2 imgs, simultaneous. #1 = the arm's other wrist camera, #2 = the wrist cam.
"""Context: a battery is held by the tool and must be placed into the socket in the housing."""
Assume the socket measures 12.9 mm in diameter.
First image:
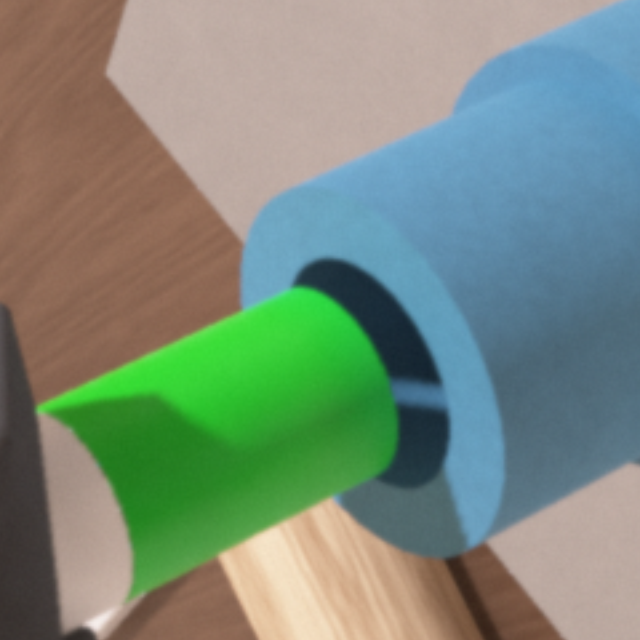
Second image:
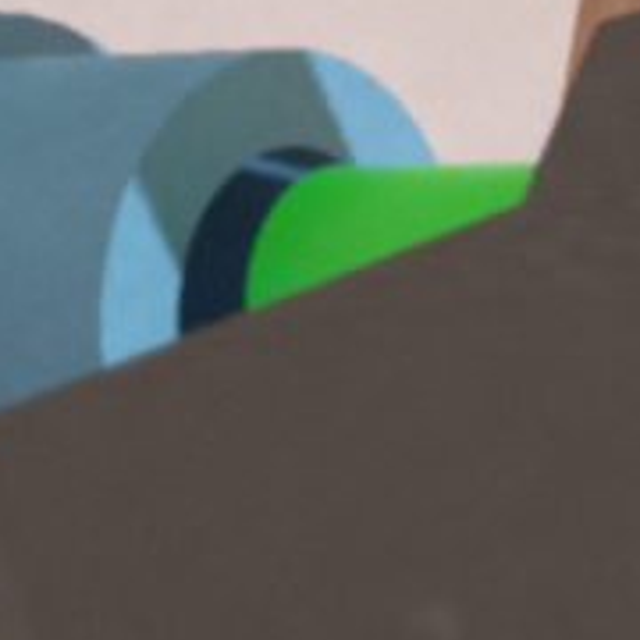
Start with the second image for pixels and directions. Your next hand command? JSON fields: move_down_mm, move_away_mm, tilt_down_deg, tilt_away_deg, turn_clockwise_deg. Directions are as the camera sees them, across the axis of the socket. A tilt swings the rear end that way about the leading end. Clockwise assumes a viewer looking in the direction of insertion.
{"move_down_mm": 0.4, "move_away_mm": -0.8, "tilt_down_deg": 0, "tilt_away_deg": 0, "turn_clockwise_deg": 0}
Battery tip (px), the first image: [336, 379]
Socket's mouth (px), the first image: [365, 373]
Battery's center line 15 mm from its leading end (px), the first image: [101, 494]
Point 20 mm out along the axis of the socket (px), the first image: [50, 529]
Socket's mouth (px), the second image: [293, 310]
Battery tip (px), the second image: [332, 299]
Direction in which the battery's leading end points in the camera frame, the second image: [-0.85, 0.08, 0.52]
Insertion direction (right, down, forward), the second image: [-0.85, 0.07, 0.52]
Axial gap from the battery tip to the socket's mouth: 1.2 mm
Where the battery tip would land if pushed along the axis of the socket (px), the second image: [308, 299]
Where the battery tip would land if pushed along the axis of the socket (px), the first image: [354, 370]
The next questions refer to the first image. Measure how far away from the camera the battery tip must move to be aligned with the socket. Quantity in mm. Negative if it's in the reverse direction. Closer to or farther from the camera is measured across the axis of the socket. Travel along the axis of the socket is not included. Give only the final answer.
-0.8
